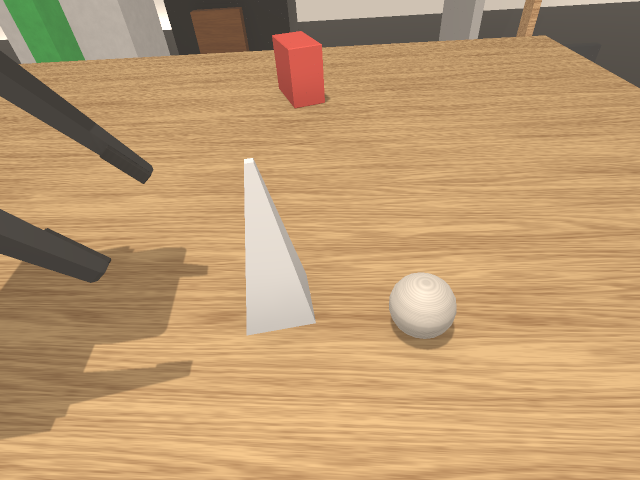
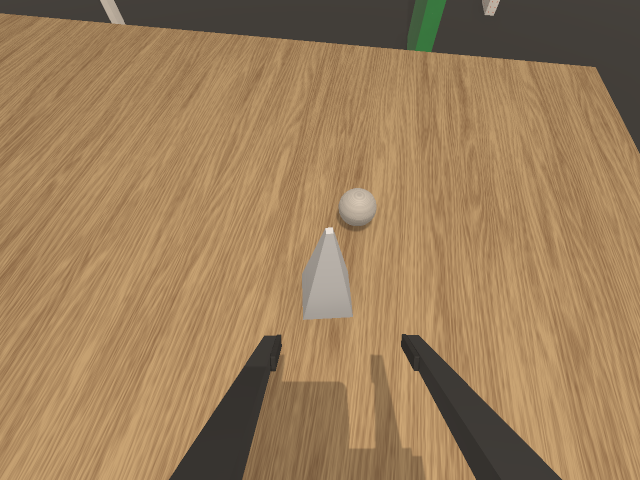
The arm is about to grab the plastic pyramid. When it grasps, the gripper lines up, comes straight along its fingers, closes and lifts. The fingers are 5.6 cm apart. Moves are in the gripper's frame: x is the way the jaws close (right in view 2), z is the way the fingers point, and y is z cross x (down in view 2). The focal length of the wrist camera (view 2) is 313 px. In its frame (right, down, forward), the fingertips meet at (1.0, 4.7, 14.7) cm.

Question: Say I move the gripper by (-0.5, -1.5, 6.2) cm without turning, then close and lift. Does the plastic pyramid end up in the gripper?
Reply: Yes
